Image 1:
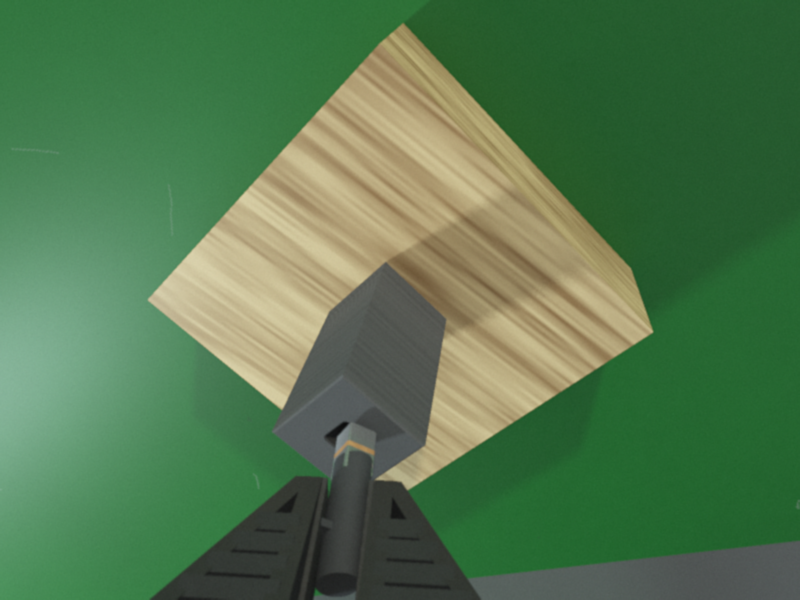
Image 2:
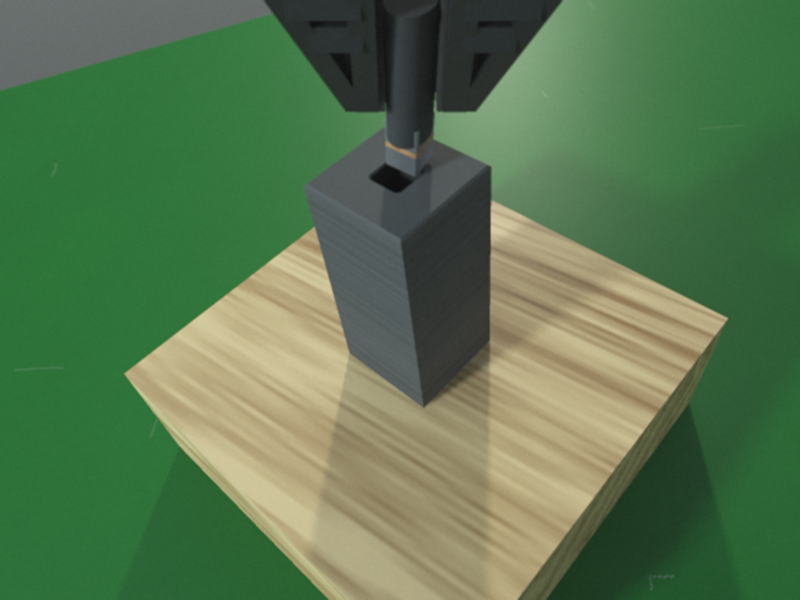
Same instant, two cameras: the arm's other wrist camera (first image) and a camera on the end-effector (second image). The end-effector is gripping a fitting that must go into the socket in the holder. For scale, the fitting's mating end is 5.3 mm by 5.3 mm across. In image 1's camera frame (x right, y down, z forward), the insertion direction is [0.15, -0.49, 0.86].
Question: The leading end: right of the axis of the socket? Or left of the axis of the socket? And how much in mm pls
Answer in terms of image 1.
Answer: Right, 1.4 mm
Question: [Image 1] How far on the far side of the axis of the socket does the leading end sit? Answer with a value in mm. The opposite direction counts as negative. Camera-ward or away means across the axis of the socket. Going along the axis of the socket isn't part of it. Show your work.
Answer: Image 1: leading end at (356, 434), socket at (346, 439)
Image 2: leading end at (409, 159), socket at (396, 174)
Let g be the gap along the axis, d the offset away from image 1's camera, and s the offset to the right in image 1
s ≈ 1.4 mm
In image 1 it looks -1.4 mm out along the axis: 0.69 g + 0.73 d - 0.01 s = -1.4
In image 2 it looks 1.9 mm out along the axis: 0.77 g - 0.6 d - 0.2 s = 1.9
Solving: g = 0.8 mm, d = -2.6 mm
=> -2.6
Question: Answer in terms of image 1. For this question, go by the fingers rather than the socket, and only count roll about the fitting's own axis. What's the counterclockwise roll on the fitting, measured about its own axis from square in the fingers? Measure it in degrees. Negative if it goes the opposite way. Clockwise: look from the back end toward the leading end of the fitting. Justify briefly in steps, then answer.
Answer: Across its leading end, its midline runs from (343, 428) to (369, 440)
Square in the fingers, that would run from (342, 433) to (371, 435)
So it's rolled about 31° clockwise
=> -31
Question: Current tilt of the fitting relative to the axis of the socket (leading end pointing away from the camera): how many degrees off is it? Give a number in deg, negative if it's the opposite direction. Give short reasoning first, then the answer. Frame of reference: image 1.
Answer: If it were straight, the fitting would be seen about 43° from end-on
It's seen about 52° from end-on
Its back end leans 52 - 43 = 9° farther from the camera, so its leading end points closer to the camera
=> -9
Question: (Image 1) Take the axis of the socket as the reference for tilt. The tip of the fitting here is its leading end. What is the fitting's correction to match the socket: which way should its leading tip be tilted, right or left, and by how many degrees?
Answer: Right, 8 degrees
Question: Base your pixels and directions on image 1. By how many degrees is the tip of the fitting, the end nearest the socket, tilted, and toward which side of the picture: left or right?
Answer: 8° to the left
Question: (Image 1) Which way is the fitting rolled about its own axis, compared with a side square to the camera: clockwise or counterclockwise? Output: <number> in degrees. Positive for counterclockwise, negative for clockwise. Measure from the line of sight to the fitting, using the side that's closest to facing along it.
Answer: -25
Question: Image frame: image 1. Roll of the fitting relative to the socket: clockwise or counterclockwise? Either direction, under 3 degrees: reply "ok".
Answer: Counterclockwise
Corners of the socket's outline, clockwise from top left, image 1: (323, 437), (345, 421), (370, 441), (348, 457)
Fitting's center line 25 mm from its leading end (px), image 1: (339, 568)
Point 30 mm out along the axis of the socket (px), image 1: (301, 581)
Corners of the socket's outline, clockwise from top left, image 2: (368, 177), (395, 156), (425, 171), (397, 193)
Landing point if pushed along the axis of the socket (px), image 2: (409, 163)
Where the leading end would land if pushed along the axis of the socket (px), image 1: (357, 431)
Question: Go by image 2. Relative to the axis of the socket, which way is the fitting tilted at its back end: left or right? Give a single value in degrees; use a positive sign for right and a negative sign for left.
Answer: 5
